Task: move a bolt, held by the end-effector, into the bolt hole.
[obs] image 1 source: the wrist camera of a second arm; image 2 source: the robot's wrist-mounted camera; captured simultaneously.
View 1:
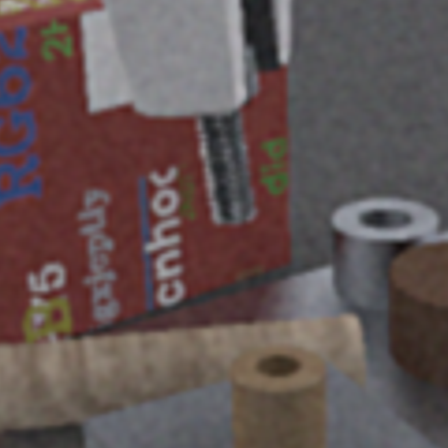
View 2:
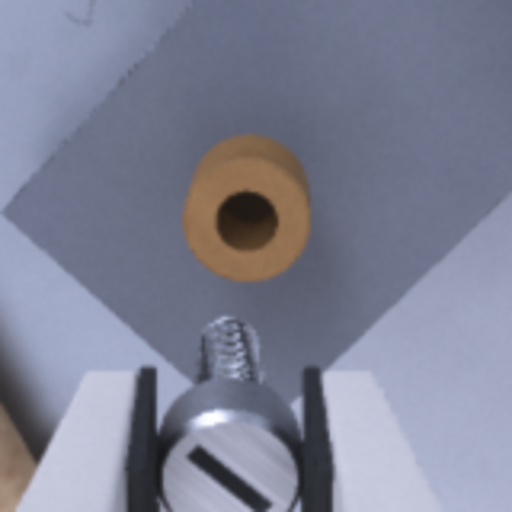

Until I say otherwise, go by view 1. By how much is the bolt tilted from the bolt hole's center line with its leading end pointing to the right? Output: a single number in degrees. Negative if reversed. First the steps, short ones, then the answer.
Leading end at x=234, y=216
10 mm back along its center line: x=224, y=148
If it were straight, that would be at x=232, y=147
The difference has a component of 8.0 px to the left
At about 7.45 px/mm, that's 8.0 / 7.45 = 1.1 mm
Its back end leans asin(1.1 / 10) = 6° that way, so its leading end points to the right
=> 6
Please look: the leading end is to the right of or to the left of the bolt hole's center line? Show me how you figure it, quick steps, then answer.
Leading end at x=234, y=216, bolt hole at x=278, y=365
Gap along the axis ≈ 21.8 mm
Pushed straight in, it lands at x=239, y=357
Its miss has a component of 38.2 px to the left
Scale that way ≈ 6.98 px/mm
Offset = 38.2 / 6.98 = 5.5 mm
=> left
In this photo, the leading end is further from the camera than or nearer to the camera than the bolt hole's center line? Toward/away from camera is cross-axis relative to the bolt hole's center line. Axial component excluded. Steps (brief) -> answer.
View 1: leading end at x=234, y=216, bolt hole at x=278, y=365
View 2: leading end at x=229, y=345, bolt hole at x=246, y=221
Let g be the gap along the axis, d the offset away from view 1's camera, and s the offset to the right in view 1
s ≈ -5.5 mm
In view 1 it looks 20.6 mm out along the axis: 0.88 g + 0.47 d + 0.01 s = 20.6
In view 2 it looks -0.3 mm across the axis (right is positive): -0.9 d - 0.43 s = -0.3
Solving: g = 21.9 mm, d = 3.0 mm
=> further
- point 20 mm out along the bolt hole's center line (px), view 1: x=275, y=235
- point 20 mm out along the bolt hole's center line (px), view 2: x=240, y=276
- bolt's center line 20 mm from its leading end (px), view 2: x=229, y=456
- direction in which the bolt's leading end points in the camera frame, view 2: [0.00, -0.35, 0.94]
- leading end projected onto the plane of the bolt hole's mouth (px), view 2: x=238, y=276
